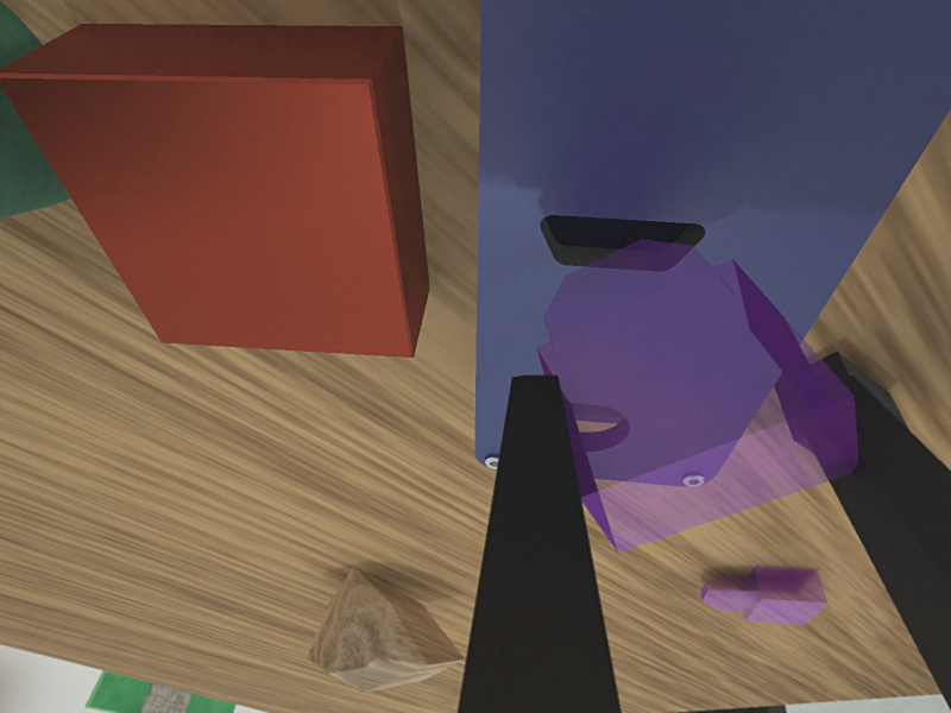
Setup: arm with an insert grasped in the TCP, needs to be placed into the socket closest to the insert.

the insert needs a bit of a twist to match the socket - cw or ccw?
cw

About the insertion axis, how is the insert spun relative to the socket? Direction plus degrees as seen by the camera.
CCW 28°

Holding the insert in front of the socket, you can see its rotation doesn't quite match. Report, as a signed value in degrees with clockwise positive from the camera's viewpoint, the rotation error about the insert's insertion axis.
-28 degrees

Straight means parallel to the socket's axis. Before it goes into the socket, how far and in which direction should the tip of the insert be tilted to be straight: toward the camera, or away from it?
4° toward the camera

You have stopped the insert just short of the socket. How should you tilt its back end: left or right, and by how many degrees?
Left, 12°

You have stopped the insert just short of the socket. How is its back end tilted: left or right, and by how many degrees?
Right, 12°

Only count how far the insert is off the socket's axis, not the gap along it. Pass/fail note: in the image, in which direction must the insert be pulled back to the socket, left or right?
Right

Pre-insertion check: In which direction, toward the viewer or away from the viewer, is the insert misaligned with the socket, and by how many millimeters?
Away from the viewer, 1 mm

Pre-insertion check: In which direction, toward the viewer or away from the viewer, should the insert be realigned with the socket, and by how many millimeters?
Toward the viewer, 1 mm

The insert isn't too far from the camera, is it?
Yes, it is.
